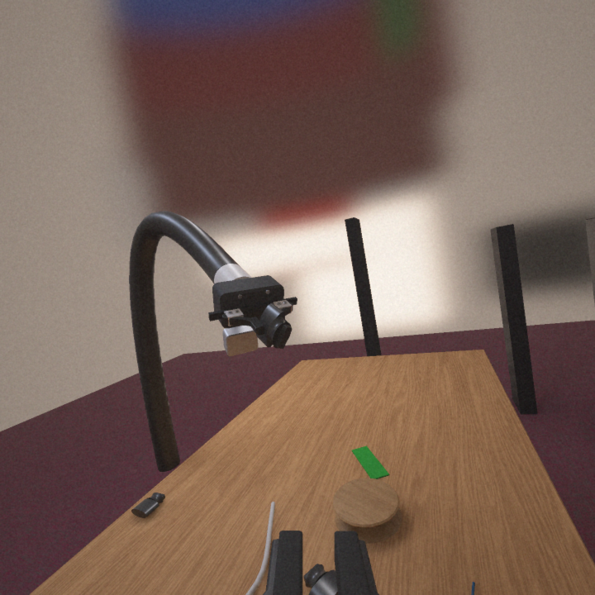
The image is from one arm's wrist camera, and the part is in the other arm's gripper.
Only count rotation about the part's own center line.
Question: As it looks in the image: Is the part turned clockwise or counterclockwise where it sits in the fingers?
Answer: Clockwise
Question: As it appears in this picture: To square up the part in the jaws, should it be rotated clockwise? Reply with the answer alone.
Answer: No
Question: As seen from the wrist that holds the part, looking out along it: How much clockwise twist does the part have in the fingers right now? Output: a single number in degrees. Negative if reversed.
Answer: -27
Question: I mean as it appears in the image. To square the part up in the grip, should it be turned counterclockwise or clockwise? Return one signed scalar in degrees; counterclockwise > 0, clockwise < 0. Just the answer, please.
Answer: +27
